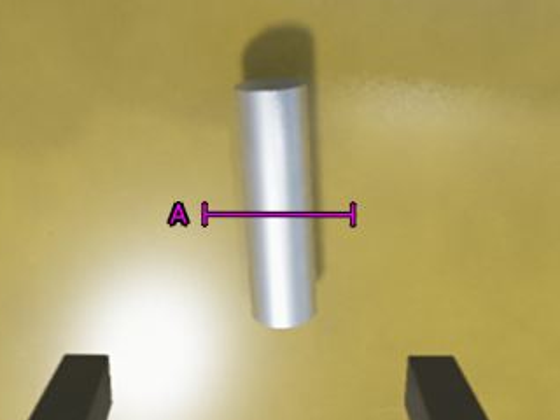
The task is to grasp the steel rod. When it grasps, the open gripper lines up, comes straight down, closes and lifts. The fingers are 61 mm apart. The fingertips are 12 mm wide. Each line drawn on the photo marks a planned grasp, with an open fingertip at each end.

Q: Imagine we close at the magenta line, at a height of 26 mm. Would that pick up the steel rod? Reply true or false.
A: false
